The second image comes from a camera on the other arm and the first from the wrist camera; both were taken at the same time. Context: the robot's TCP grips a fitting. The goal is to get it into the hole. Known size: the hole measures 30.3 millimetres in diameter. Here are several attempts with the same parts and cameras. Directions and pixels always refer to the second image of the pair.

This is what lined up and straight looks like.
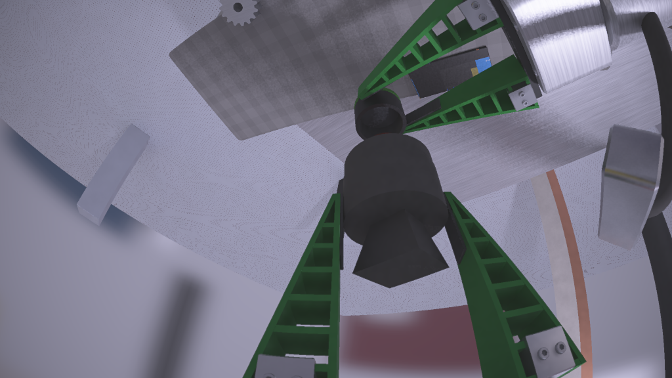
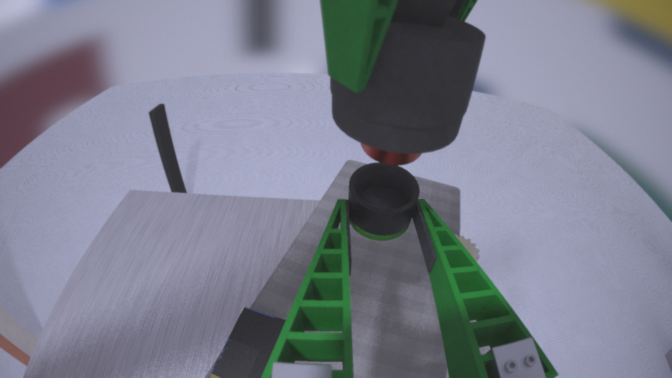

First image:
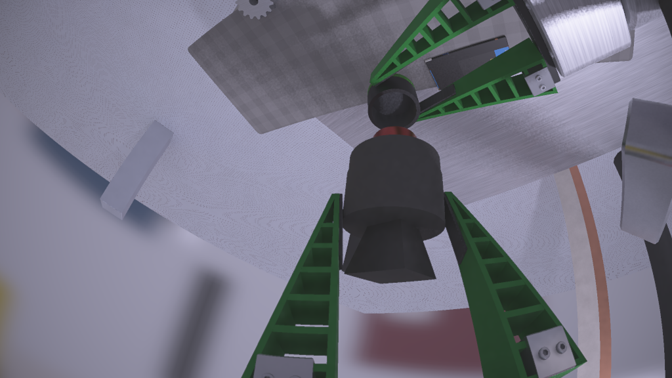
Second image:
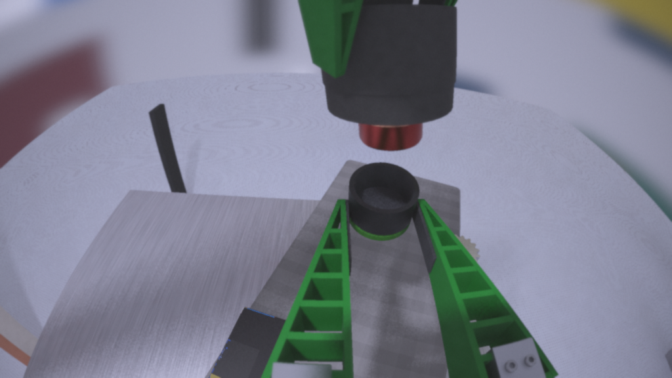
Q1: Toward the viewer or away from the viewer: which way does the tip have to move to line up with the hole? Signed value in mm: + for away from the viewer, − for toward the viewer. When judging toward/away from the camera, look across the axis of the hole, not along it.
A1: -2.4
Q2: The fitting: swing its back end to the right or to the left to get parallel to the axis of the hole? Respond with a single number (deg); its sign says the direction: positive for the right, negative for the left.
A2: +9
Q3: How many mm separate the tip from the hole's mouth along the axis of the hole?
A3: 27.6 mm

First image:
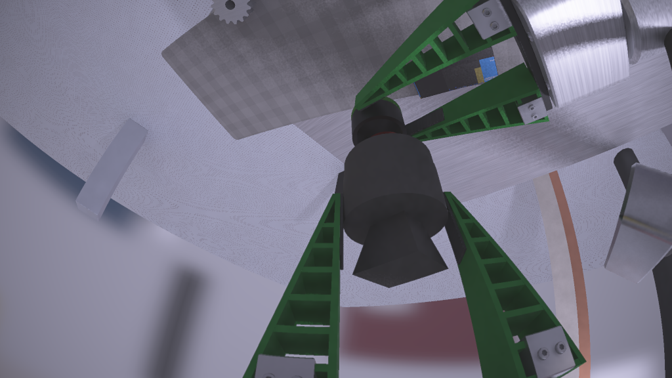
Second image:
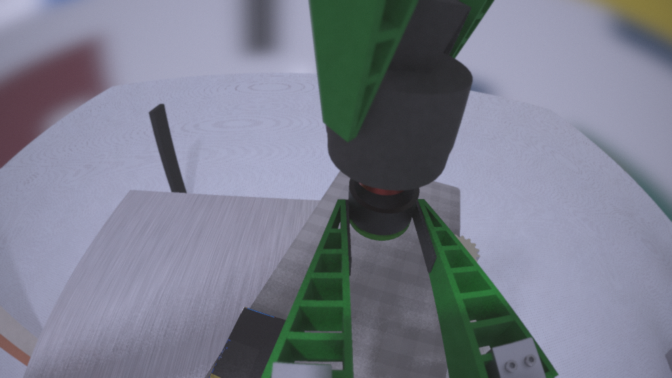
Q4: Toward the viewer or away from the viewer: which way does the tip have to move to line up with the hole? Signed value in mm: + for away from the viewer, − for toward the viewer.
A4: +2.3
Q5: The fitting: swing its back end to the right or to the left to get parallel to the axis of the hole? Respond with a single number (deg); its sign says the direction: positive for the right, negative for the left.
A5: 0
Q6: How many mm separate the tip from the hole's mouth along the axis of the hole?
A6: 9.2 mm

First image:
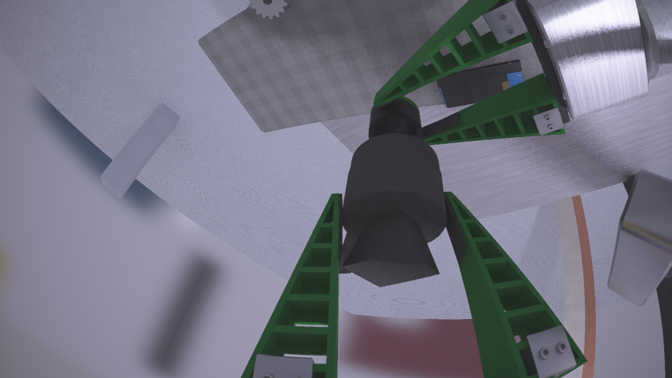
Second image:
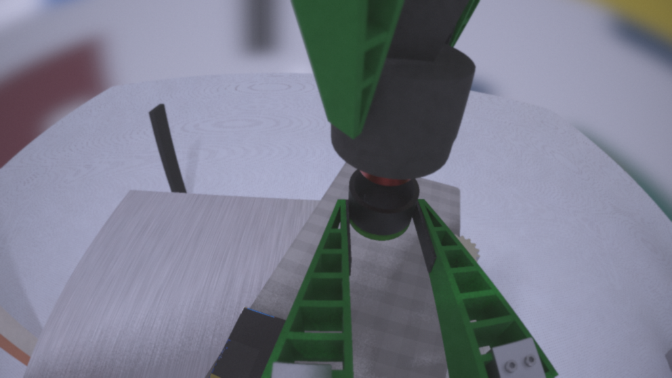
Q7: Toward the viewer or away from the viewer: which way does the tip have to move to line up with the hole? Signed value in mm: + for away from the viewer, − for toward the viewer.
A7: -0.3
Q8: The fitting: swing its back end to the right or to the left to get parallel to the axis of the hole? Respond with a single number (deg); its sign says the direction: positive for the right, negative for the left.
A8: 0
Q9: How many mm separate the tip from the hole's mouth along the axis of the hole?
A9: 12.5 mm
